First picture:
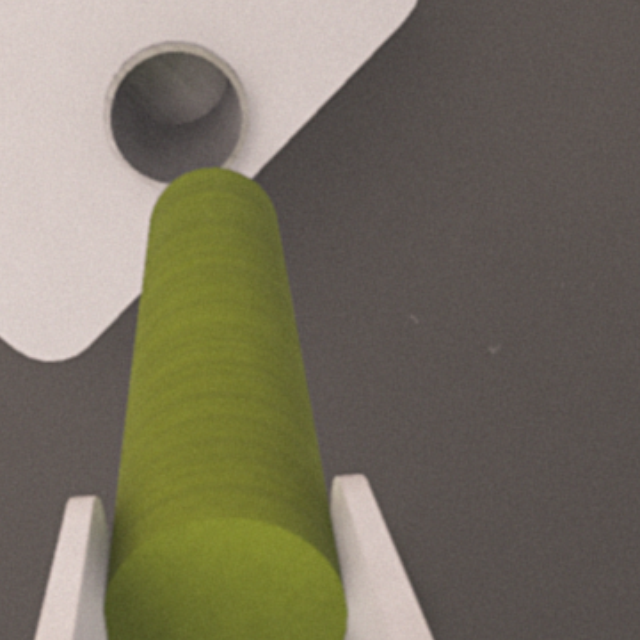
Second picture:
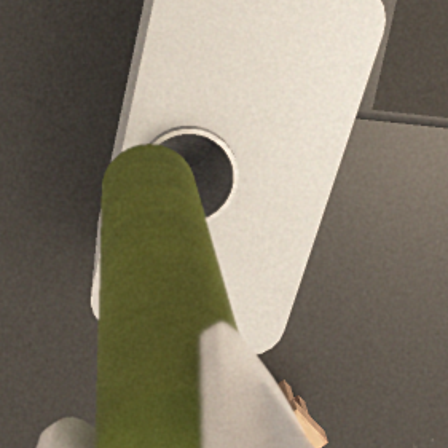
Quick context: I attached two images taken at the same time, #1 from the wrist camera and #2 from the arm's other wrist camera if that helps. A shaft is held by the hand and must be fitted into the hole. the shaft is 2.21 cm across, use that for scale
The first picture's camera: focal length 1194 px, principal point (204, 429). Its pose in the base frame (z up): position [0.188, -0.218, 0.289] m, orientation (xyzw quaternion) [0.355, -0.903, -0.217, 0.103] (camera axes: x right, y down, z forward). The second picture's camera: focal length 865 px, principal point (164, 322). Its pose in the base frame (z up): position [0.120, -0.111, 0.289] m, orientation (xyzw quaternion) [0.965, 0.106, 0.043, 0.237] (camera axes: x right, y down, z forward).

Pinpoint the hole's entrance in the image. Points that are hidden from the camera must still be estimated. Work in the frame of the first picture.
(176, 119)

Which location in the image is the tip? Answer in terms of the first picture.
(213, 231)

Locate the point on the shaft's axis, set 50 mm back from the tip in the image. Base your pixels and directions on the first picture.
(217, 351)

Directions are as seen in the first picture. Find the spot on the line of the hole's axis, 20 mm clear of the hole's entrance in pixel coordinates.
(177, 147)

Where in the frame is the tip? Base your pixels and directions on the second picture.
(148, 189)

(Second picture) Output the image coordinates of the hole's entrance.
(188, 178)

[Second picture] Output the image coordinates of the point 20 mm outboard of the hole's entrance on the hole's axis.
(192, 204)

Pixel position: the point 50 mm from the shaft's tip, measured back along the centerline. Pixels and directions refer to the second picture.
(159, 274)

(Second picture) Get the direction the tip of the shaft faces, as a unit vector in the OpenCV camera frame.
[-0.06, -0.45, 0.89]

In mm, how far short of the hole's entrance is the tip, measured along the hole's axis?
30 mm

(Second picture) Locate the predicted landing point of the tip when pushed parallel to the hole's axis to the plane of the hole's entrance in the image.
(146, 152)

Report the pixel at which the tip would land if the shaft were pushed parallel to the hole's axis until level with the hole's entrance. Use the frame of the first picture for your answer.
(207, 181)

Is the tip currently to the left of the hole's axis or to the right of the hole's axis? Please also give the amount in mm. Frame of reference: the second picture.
left, 10 mm

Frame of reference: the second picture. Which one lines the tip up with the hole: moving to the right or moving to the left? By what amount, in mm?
right, 10 mm

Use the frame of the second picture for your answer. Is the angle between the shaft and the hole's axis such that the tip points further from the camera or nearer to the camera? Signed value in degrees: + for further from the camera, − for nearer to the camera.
1

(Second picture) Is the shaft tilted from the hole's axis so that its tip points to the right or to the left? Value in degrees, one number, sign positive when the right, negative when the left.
-1

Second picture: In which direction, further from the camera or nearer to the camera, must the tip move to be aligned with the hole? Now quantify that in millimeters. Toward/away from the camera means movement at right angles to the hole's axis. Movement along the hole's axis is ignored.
further, 9 mm

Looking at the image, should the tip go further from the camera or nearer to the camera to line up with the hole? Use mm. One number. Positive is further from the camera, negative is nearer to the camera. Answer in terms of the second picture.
9
